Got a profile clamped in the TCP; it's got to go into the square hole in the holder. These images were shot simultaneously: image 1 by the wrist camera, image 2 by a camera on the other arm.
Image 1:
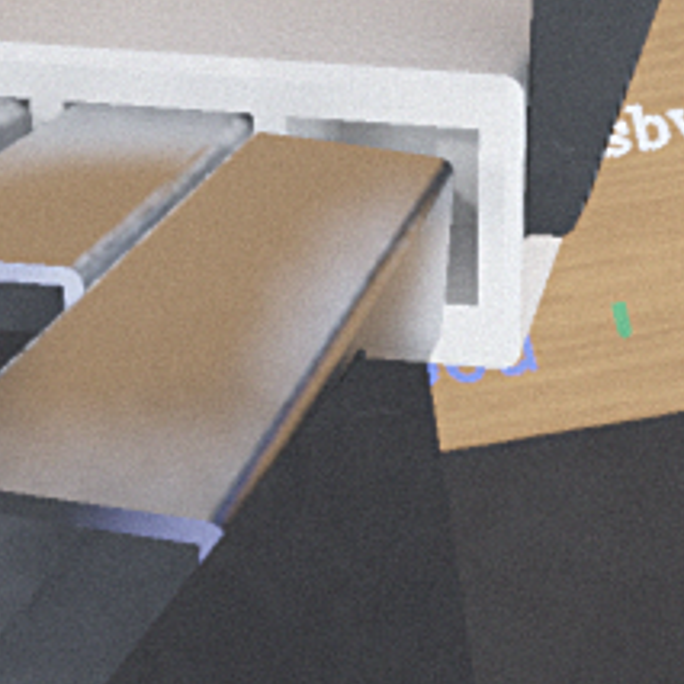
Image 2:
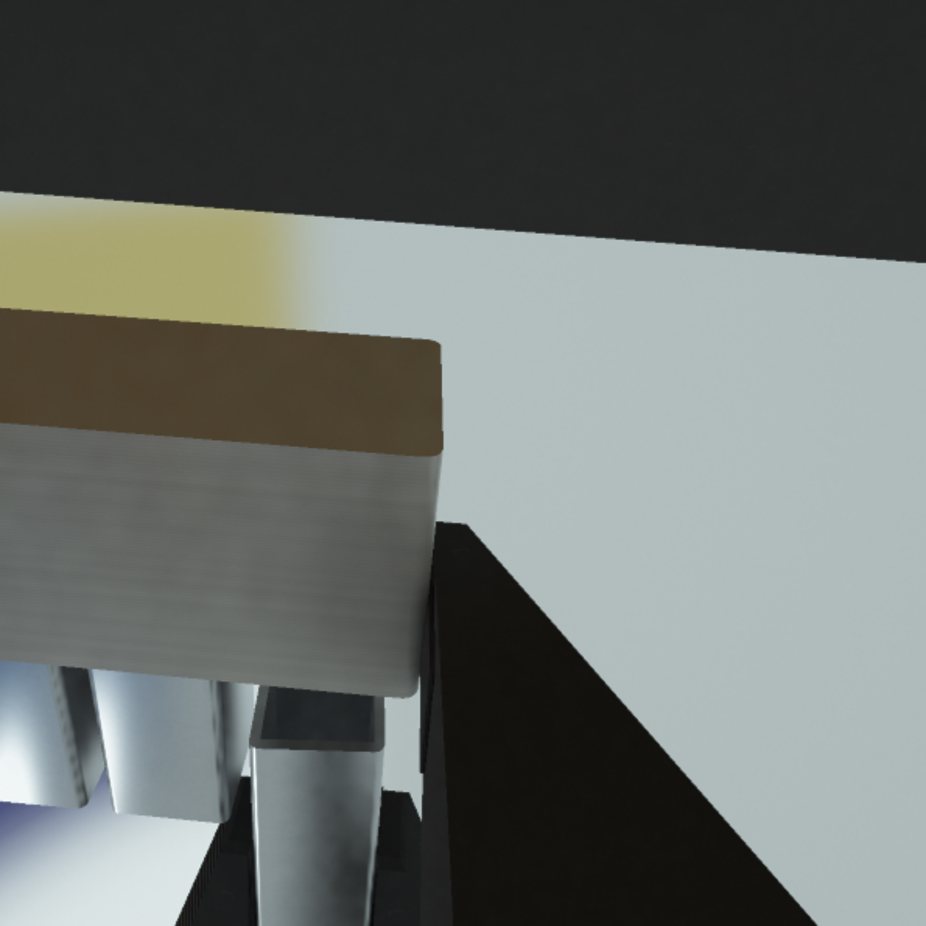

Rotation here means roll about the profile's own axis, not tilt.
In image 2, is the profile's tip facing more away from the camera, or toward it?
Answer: Toward

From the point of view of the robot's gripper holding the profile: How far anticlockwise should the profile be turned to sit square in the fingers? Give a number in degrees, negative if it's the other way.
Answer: 4

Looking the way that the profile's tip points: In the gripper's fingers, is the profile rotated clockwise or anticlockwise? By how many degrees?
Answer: Clockwise, 4°
